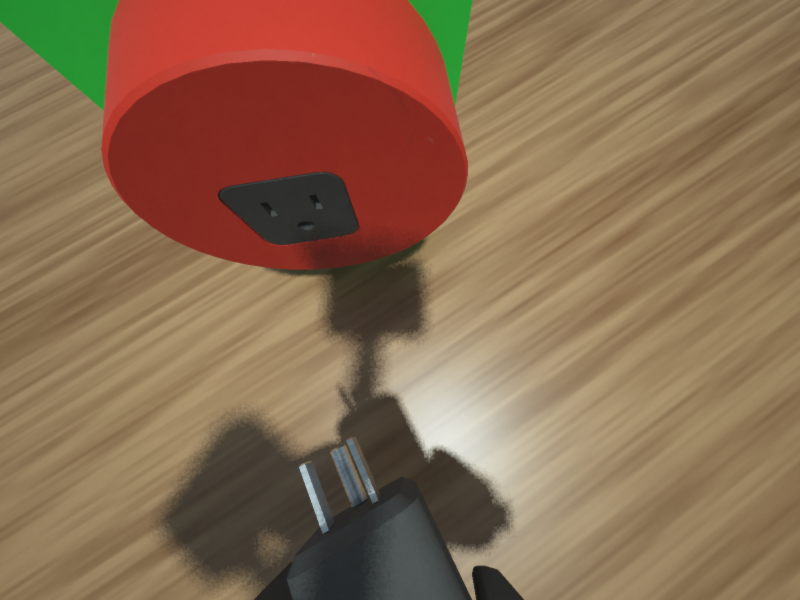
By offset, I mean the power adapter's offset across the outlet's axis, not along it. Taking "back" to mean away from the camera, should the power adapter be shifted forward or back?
forward

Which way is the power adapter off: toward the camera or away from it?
Away from the camera, 11 mm.

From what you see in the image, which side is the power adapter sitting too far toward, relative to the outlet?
The right

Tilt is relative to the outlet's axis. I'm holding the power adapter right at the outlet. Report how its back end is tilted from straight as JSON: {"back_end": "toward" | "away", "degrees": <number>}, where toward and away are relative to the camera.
{"back_end": "toward", "degrees": 13.5}

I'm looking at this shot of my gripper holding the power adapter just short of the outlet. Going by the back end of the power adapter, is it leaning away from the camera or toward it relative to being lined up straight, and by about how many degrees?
Toward the camera, 13.5°

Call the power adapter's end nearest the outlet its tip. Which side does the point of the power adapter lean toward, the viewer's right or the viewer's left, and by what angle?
The viewer's left, 16.2°

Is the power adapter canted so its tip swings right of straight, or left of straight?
Left
